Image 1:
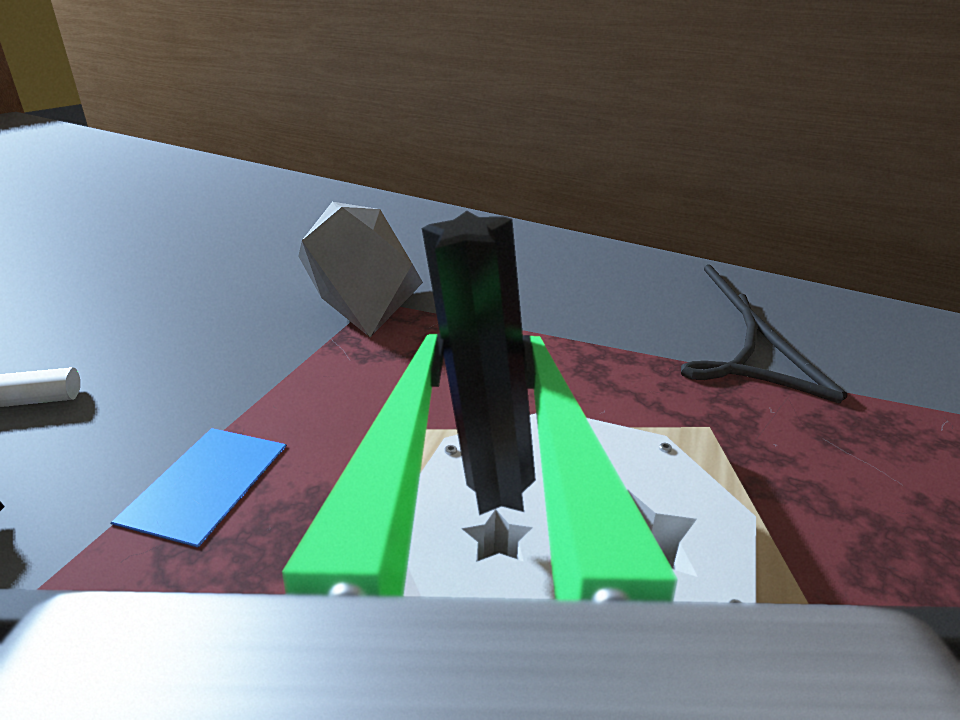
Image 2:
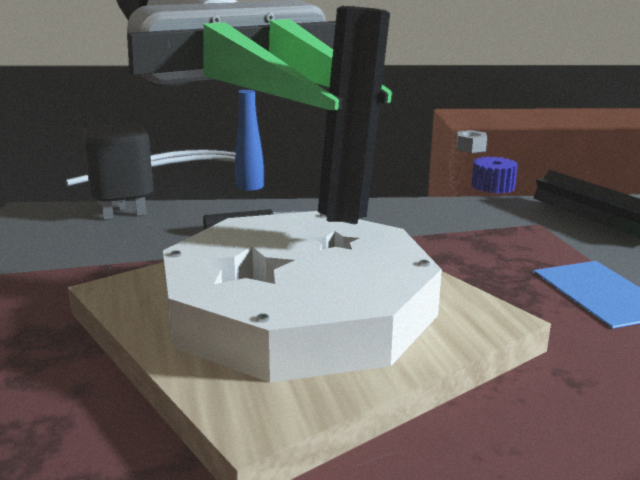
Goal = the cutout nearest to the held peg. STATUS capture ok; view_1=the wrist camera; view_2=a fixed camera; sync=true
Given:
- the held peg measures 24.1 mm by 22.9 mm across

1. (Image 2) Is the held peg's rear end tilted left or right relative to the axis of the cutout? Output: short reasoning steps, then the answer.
Tip at (341, 218)
50 mm back along its center line: (352, 114)
If it were straight, that would be at (343, 116)
The difference has a component of 9.1 px right
At about 2.18 px/mm, that's 9.1 / 2.18 = 4.2 mm
Its rear end leans asin(4.2 / 50) = 5° that way, so its tip points left
Answer: Right

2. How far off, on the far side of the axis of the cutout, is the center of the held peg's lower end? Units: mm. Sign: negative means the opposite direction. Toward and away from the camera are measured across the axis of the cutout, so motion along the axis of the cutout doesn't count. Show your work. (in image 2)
Image 2: tip at (341, 218), cutout at (335, 241)
Image 1: tip at (501, 493), cutout at (497, 536)
Let g be the gap along the axis, d the offset away from image 2's camera, and s the offset to the right in image 2
s ≈ 2.9 mm
In image 2 it looks 10.7 mm out along the axis: 0.92 g + 0.39 d = 10.7
In image 1 it looks 14.2 mm out along the axis: 0.68 g - 0.61 d + 0.4 s = 14.2
Solving: g = 14.1 mm, d = -5.7 mm
Answer: -5.7

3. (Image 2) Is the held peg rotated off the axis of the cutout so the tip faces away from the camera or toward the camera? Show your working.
Tip at (341, 218)
50 mm back along its center line: (352, 114)
If it were straight, that would be at (343, 116)
The difference has a component of 2.7 px away from the camera
At about 0.5 px/mm, that's 2.7 / 0.5 = 5.4 mm
Its rear end leans asin(5.4 / 50) = 6° that way, so its tip points toward the camera
Answer: Toward

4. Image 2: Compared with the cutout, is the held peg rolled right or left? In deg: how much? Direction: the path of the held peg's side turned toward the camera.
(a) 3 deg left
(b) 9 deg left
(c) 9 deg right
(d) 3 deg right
a

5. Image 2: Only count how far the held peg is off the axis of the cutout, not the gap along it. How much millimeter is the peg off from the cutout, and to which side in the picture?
2.9 mm to the right

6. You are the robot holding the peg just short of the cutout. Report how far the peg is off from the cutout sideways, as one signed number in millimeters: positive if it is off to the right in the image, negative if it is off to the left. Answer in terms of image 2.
+2.9 mm
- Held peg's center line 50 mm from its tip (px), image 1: (485, 374)
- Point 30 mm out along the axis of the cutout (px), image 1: (500, 470)
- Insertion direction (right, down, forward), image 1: [-0.02, 0.85, 0.52]
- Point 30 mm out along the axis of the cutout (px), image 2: (336, 183)
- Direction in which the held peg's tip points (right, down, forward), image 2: [-0.09, 0.95, 0.29]
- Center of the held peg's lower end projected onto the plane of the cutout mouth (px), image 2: (341, 245)
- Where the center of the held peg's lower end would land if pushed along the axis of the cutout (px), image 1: (500, 523)
